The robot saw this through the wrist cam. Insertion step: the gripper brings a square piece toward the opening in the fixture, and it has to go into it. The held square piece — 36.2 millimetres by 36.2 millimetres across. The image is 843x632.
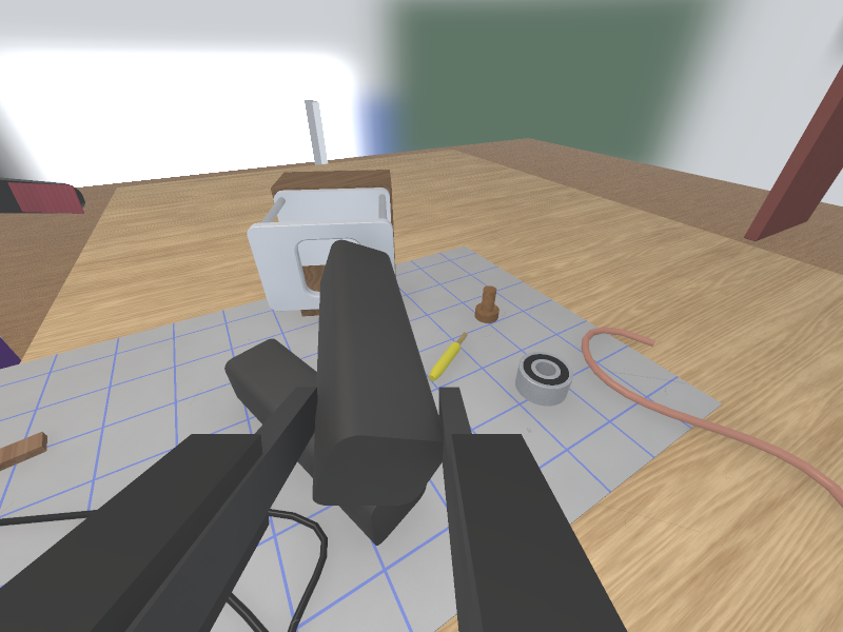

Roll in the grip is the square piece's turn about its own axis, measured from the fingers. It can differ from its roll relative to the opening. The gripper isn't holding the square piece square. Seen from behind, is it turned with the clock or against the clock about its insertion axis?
It's turned with the clock.
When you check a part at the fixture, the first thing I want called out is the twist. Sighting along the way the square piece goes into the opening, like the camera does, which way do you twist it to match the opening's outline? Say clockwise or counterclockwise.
counterclockwise
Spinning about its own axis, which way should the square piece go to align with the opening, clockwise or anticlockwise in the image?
It should go anticlockwise.
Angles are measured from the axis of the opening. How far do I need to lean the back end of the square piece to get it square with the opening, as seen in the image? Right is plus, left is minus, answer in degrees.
-6.1°
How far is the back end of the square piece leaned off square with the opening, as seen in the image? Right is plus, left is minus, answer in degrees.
6.1°
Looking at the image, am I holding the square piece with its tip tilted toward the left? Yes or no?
Yes
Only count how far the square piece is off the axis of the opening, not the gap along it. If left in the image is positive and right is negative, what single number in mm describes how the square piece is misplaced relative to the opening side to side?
-14.0 mm
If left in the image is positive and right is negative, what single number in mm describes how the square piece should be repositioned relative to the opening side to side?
+14.0 mm
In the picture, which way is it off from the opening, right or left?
right
